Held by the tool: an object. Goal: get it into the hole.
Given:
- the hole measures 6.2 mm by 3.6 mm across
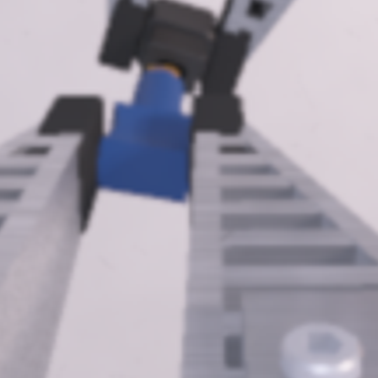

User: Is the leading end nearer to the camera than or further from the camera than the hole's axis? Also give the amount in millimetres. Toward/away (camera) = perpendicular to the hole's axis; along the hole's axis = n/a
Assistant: 0 mm
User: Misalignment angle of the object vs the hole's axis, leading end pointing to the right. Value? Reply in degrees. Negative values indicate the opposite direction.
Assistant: -1
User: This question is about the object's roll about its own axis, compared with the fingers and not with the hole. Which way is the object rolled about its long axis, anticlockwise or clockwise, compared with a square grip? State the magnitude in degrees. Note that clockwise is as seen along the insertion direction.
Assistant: Hard to tell from this view: probably between 25 degrees clockwise and 4 degrees anticlockwise. A closer look or another angle would help.
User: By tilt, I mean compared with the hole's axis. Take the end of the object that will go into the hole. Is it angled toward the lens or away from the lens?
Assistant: Away from the lens
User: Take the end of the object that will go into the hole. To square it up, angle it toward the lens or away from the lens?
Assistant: Toward the lens
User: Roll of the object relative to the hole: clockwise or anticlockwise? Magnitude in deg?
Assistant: Can't tell exactly from this view: probably between 1 degree clockwise and 28 degrees anticlockwise. I'd look again from closer, or from another side.
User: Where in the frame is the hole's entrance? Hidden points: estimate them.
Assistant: (171, 70)
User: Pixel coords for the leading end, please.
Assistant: (162, 74)
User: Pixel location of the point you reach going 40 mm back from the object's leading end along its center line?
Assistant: (146, 162)
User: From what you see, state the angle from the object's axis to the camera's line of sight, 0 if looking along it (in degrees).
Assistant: 18 degrees
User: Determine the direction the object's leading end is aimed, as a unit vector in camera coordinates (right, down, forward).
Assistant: [-0.01, -0.25, 0.97]
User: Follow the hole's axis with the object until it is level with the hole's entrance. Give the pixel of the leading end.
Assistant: (163, 66)
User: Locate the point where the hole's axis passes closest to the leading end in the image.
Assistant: (169, 78)
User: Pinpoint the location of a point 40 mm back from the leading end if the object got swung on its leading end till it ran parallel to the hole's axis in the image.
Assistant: (137, 189)
